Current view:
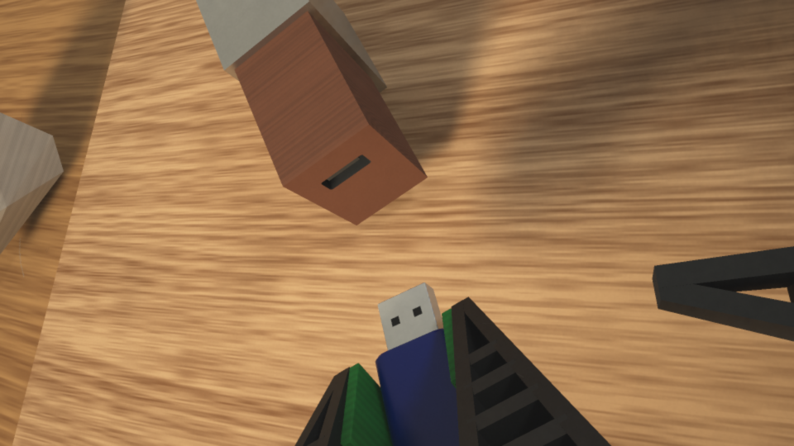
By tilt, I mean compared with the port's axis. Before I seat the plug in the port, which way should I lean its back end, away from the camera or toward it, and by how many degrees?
Away from the camera, by 9 degrees.
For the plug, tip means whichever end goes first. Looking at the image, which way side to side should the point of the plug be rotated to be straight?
Left
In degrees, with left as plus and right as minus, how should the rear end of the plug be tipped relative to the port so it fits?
-10°
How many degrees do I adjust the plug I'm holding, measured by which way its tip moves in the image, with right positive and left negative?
-10°
